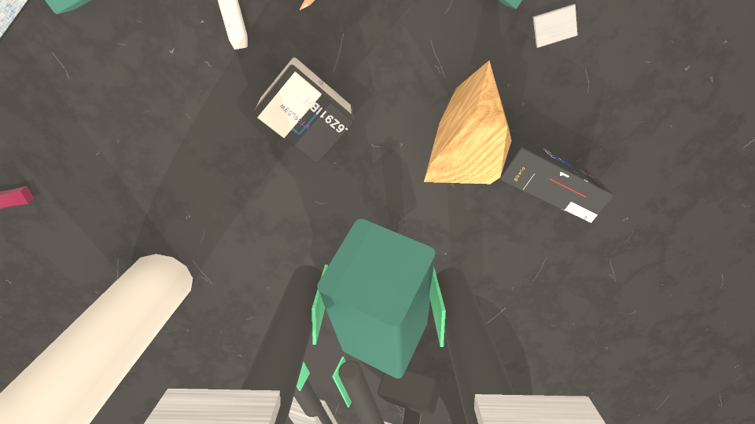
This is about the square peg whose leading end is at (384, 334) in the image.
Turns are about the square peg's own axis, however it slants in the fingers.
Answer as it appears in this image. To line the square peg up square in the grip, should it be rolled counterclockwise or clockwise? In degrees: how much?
26 degrees counterclockwise
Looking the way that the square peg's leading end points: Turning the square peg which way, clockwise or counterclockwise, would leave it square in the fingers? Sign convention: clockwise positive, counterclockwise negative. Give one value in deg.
-26
